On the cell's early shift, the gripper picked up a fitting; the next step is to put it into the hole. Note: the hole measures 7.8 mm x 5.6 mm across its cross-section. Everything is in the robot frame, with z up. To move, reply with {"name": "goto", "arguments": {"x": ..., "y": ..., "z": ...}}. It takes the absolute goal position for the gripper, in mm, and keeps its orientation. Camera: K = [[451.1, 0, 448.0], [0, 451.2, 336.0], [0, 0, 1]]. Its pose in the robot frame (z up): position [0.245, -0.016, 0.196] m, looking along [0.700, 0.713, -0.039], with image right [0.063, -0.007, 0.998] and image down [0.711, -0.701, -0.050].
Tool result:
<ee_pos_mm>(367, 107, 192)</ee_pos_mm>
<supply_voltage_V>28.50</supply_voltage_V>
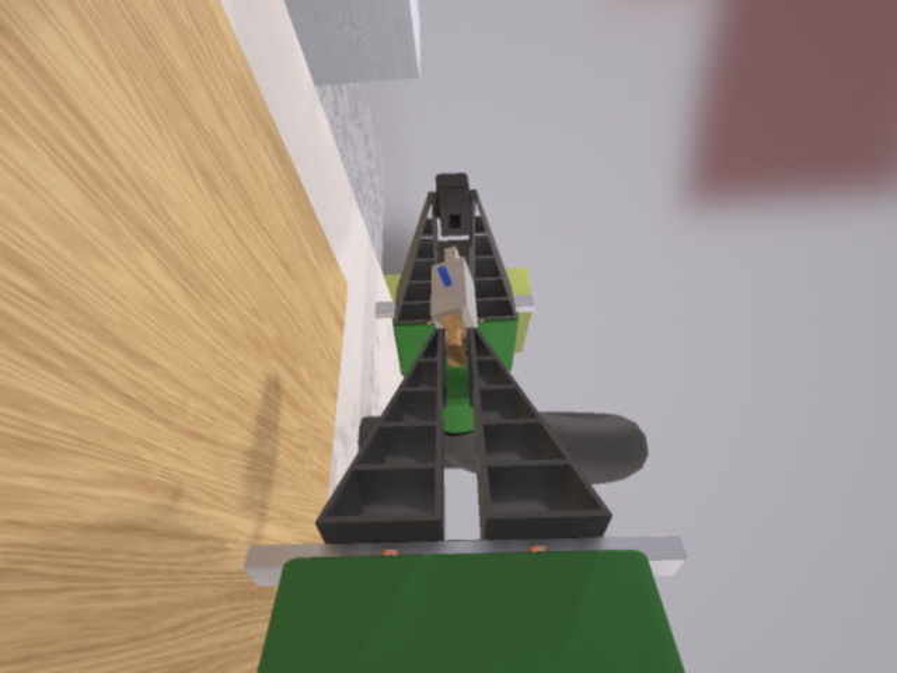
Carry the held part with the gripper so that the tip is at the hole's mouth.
{"name": "goto", "arguments": {"x": 361, "y": 126, "z": 194}}
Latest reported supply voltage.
28.50 V
